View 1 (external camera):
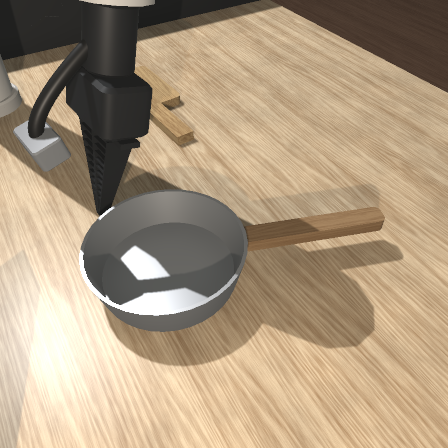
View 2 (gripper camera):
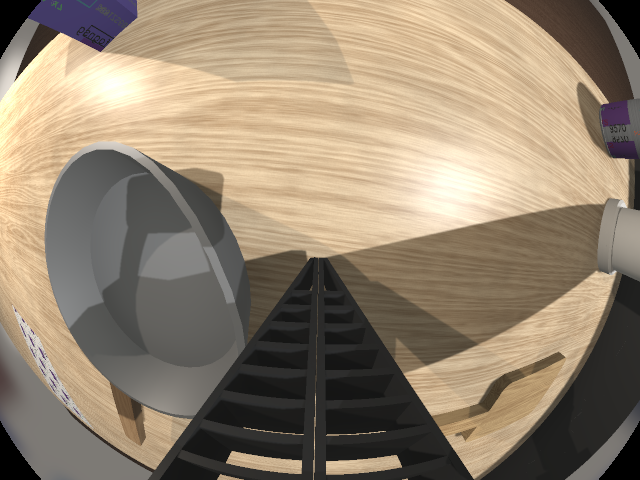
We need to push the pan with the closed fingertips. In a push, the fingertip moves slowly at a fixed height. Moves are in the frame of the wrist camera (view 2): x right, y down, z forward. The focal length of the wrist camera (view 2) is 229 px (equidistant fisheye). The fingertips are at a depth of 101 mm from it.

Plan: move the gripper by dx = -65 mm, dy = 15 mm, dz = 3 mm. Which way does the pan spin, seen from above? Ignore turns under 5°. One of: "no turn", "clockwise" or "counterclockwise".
no turn

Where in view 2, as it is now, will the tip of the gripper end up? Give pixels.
(193, 293)
